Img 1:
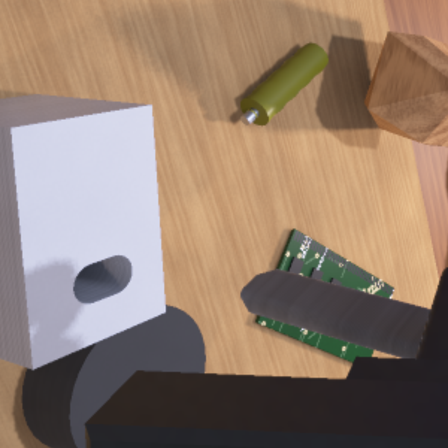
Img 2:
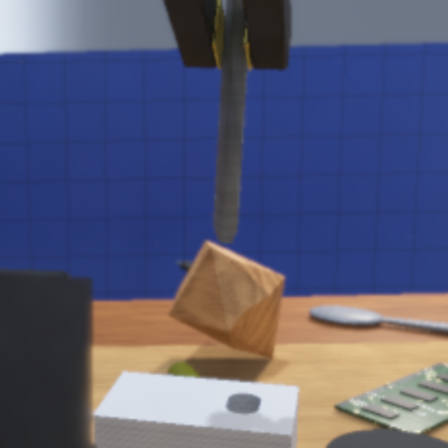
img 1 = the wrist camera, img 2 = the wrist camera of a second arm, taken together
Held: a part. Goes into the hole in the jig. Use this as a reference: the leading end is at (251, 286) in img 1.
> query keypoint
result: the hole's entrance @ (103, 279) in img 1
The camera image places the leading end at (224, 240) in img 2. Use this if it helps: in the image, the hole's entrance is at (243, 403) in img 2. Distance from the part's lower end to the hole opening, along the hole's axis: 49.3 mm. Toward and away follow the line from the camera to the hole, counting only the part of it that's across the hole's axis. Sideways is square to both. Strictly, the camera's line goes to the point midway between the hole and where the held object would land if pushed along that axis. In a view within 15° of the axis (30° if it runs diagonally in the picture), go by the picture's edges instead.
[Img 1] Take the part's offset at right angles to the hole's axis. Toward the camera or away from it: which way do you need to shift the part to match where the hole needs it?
Away

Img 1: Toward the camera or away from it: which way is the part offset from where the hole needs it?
Toward
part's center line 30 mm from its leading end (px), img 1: (360, 317)
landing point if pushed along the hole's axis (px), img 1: (102, 254)

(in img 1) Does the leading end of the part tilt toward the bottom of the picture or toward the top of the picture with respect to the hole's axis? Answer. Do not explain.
up

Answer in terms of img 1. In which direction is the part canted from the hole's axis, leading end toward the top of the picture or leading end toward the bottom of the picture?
up

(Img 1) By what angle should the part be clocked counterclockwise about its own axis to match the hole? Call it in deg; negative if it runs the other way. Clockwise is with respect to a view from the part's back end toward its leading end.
-22

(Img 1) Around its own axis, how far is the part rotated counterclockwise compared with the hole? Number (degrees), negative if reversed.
22
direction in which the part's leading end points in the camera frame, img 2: [-0.02, 0.97, 0.22]
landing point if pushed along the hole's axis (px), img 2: (222, 400)
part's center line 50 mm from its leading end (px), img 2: (234, 65)
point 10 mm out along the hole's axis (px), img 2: (244, 371)
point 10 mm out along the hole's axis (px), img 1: (131, 285)

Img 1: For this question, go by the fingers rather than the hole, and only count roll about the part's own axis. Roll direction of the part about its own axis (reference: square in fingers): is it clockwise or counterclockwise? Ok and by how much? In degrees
counterclockwise, 22°

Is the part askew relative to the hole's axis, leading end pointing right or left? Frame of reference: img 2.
left

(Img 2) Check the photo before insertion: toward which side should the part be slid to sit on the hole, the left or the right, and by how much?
The right, 6.2 mm
